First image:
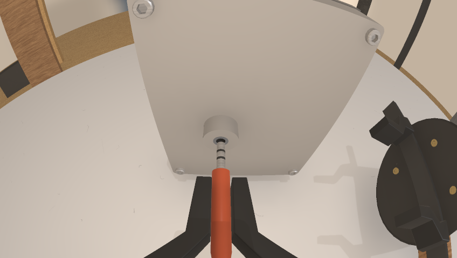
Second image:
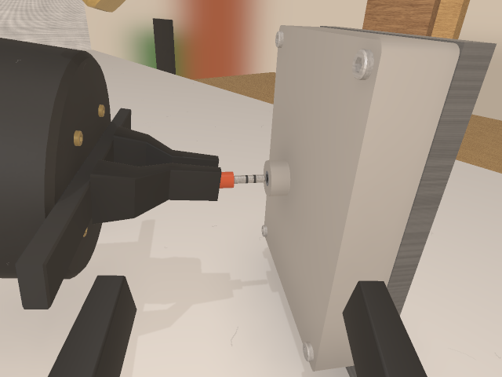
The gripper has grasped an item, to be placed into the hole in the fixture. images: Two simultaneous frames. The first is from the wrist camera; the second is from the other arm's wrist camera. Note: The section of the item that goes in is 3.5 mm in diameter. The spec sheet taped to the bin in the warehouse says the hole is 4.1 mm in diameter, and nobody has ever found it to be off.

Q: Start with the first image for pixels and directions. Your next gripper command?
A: It's lined up and straight, so slide it straight in.
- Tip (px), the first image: (220, 143)
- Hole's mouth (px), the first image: (220, 141)
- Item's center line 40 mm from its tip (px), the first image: (221, 238)
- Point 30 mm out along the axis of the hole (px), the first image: (220, 208)
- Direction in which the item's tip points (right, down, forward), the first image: [-0.01, -0.77, 0.64]
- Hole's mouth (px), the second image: (267, 178)
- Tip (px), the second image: (264, 178)
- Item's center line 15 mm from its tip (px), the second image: (230, 179)
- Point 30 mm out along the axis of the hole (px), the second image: (198, 180)
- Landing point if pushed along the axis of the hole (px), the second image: (267, 178)
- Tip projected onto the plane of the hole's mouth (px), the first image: (220, 141)
